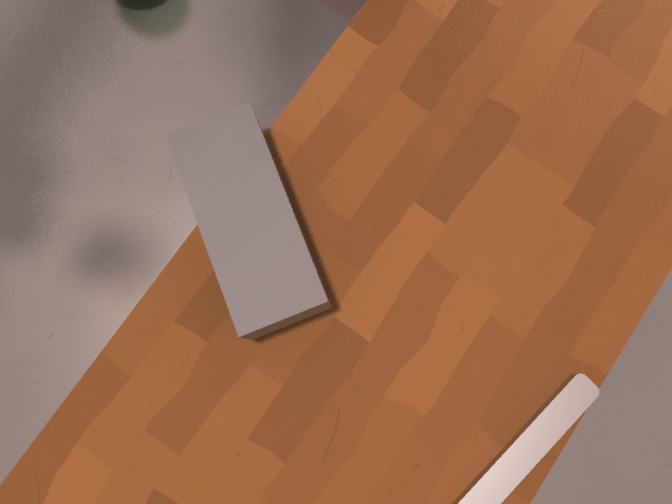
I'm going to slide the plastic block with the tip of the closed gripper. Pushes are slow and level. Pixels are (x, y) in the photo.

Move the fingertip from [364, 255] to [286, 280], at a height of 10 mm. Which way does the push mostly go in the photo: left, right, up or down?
left

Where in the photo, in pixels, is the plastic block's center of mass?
[251, 223]

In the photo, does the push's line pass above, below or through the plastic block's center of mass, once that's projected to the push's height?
Below it

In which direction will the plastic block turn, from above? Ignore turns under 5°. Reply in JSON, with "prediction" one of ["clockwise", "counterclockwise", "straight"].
{"prediction": "clockwise"}
